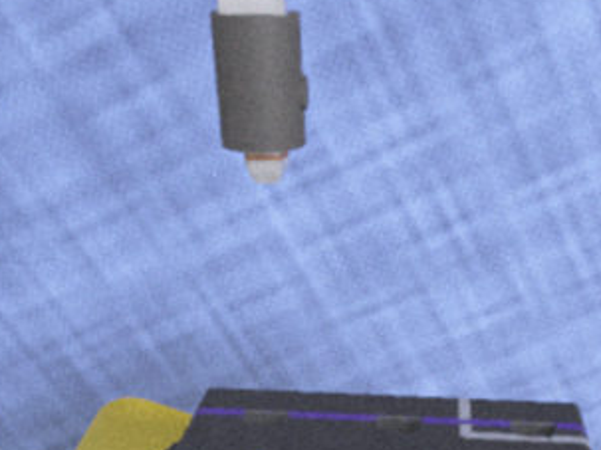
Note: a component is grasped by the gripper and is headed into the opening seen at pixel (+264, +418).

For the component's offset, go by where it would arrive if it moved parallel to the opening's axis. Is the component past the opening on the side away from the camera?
Yes

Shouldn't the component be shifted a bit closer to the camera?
Yes

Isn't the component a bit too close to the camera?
No

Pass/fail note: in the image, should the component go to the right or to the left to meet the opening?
To the left

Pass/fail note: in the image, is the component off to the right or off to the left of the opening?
Off to the right

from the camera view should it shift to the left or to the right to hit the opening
to the left
